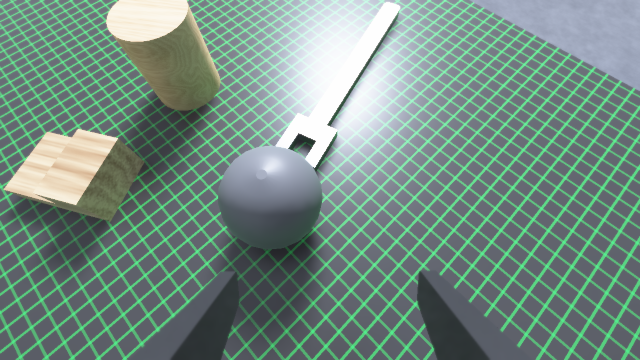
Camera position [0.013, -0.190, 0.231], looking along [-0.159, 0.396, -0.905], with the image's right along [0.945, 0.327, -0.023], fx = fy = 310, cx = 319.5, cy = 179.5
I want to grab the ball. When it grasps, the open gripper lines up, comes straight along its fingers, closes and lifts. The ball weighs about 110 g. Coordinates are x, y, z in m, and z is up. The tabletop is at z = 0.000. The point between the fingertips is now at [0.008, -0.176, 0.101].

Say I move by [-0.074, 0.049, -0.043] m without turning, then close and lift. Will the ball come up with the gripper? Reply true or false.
false

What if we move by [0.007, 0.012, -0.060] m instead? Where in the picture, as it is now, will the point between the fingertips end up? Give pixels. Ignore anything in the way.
[344, 281]

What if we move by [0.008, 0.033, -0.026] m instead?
[362, 232]
